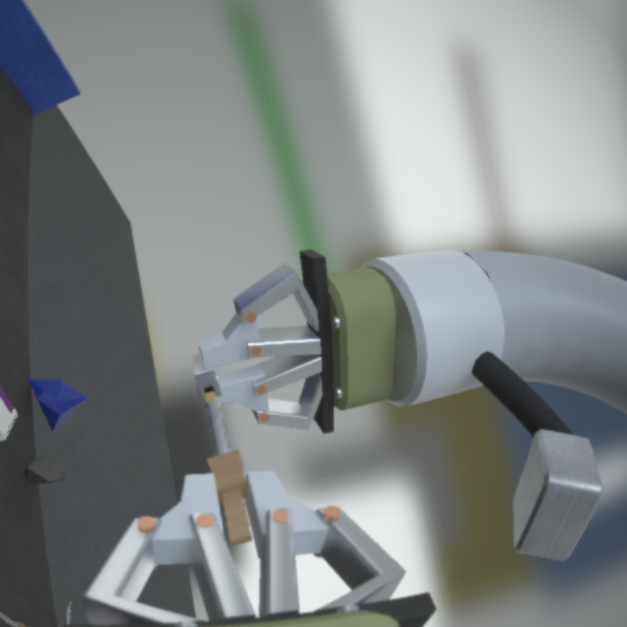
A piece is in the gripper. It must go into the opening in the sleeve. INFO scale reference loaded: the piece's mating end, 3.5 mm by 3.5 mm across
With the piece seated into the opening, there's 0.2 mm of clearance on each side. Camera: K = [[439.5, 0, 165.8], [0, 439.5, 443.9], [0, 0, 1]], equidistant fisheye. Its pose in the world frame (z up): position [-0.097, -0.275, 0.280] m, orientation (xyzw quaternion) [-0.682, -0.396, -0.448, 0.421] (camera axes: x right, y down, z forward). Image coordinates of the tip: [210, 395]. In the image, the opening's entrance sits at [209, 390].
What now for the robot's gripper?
It's lined up and straight, so push it straight in.

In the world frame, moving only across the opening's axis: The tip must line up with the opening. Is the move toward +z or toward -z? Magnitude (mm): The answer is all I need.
-z, 0.1 mm

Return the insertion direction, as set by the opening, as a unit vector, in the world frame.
[-0.35, 0.93, -0.09]

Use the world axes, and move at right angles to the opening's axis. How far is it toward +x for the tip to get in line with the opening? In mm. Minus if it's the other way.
0.1

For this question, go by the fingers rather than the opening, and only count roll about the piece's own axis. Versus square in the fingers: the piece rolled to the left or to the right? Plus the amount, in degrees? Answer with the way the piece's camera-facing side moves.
Hard to tell from this view: somewhere between 56° left and 13° left. A closer look or another angle would help.

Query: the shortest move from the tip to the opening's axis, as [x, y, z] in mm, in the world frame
[0.1, 0.0, -0.1]

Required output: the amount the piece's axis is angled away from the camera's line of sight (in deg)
32°

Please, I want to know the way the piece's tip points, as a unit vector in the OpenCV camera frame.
[-0.03, -0.61, 0.79]

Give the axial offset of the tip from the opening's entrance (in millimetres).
3.9 mm

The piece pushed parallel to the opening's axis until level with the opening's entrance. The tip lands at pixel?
[209, 390]
